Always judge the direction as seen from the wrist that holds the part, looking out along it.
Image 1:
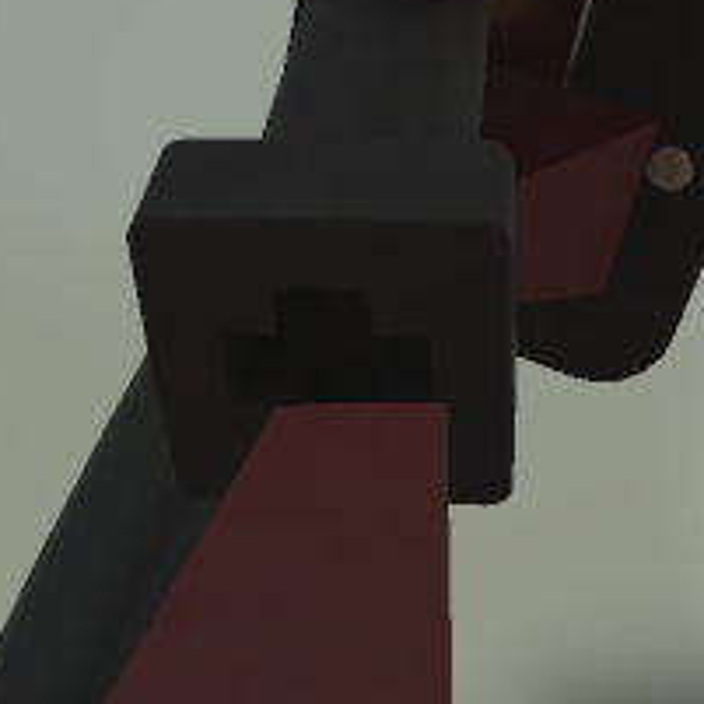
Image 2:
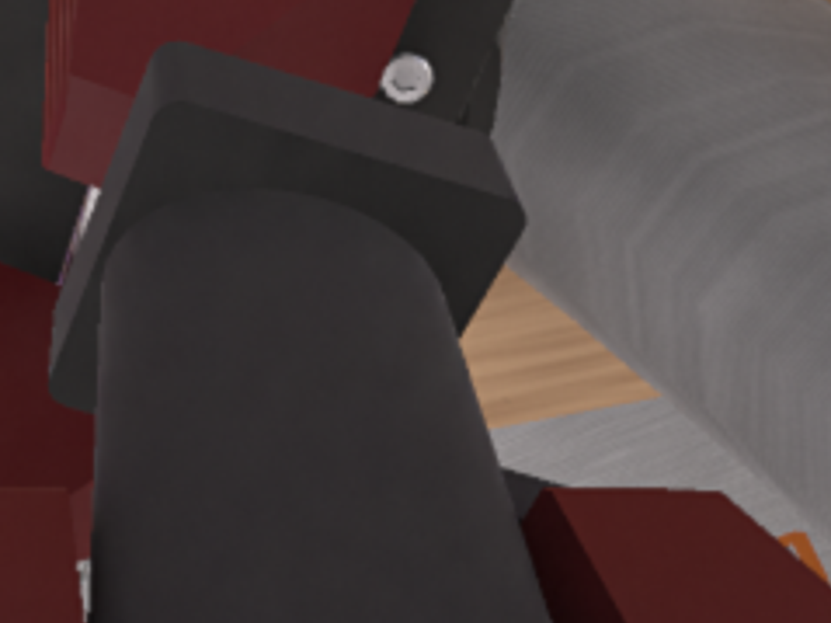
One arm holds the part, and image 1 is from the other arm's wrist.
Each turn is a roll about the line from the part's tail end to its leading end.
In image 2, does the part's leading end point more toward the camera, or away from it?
away

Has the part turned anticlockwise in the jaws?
no

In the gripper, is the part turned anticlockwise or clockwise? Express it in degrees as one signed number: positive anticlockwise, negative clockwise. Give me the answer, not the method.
-15
